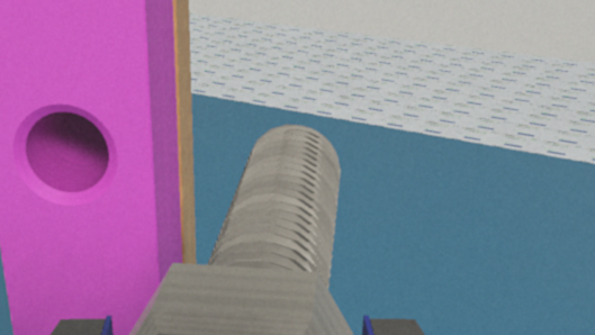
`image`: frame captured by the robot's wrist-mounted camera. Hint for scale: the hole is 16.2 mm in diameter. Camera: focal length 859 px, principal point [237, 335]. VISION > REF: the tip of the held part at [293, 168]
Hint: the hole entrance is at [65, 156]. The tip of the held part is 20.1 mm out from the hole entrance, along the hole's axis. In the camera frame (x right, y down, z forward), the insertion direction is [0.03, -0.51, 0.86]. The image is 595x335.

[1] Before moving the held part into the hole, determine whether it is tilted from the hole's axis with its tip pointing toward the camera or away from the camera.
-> toward

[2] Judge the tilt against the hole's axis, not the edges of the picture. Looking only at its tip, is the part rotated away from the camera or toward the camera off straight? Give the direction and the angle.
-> Toward the camera, 2°

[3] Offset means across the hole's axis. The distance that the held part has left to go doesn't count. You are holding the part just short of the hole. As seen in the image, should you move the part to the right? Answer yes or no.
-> No

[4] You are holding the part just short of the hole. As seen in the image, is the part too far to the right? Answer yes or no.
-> Yes

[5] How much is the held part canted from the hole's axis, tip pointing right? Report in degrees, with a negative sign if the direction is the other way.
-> 6

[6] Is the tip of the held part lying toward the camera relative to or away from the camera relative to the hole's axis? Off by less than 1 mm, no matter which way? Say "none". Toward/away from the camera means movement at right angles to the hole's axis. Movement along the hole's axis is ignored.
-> toward

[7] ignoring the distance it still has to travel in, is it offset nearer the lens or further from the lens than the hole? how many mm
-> nearer the lens, 17.7 mm
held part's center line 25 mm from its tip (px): [279, 228]
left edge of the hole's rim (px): [23, 143]
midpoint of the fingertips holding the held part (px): [237, 333]
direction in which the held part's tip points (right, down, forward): [0.14, -0.51, 0.85]
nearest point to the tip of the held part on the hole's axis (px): [41, 194]
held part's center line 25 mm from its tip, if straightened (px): [298, 228]
